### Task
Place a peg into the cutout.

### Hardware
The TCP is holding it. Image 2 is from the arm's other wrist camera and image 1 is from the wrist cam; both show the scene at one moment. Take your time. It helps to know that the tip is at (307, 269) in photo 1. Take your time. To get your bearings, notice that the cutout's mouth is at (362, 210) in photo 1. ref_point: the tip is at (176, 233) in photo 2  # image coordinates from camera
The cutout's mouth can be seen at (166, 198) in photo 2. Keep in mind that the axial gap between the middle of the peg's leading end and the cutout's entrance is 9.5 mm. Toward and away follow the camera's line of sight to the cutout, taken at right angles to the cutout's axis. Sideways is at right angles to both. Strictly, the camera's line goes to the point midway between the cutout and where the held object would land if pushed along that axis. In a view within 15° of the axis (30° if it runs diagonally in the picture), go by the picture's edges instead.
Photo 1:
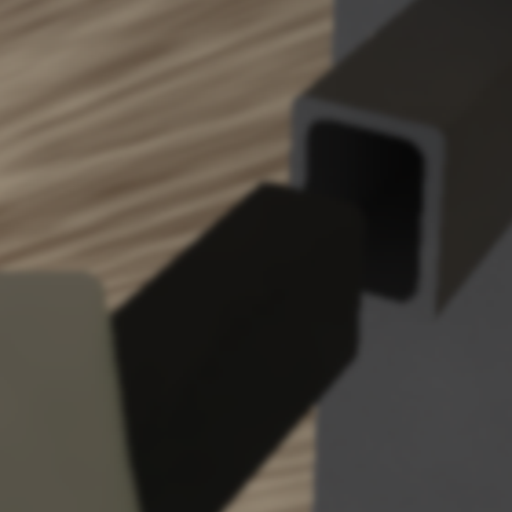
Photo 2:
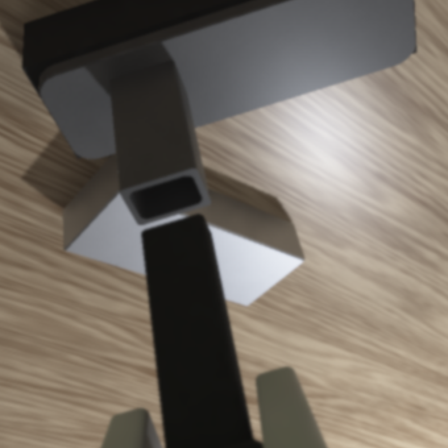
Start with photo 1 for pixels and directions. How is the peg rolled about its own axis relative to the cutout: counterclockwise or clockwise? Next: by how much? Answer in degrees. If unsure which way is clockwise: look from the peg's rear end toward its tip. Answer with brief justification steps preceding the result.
Across its tip, its midline runs from (253, 253) to (363, 286)
Matched to the cutout, that would run from (253, 253) to (363, 286)
So it's rolled about 0°
=> 0 degrees

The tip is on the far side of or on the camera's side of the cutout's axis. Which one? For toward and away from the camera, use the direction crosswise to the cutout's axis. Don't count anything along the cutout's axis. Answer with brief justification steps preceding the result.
Photo 1: tip at (307, 269), cutout at (362, 210)
Photo 2: tip at (176, 233), cutout at (166, 198)
Let g be the gap along the axis, d the offset away from photo 1's camera, and s the offset to the right in photo 1
s ≈ 0.2 mm
In photo 1 it looks 6.0 mm out along the axis: 0.55 g + 0.83 d = 6.0
In photo 2 it looks 1.0 mm across the axis (right is positive): 0.91 d + 0.41 s = 1.0
Solving: g = 9.4 mm, d = 1.0 mm
=> Far side

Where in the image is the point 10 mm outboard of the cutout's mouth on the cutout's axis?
(310, 262)

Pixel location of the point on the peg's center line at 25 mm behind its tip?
(147, 431)

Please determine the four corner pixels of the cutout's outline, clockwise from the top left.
(307, 113), (427, 142), (417, 308), (300, 274)

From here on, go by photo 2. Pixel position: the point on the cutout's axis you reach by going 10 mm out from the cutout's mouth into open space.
(172, 235)

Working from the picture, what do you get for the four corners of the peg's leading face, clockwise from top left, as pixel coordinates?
(138, 230), (202, 211), (213, 236), (153, 254)

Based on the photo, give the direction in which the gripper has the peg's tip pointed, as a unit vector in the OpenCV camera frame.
[-0.16, -0.70, 0.70]

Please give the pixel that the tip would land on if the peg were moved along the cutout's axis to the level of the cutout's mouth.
(171, 197)

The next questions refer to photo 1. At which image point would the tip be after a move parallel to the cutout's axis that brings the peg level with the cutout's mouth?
(356, 219)
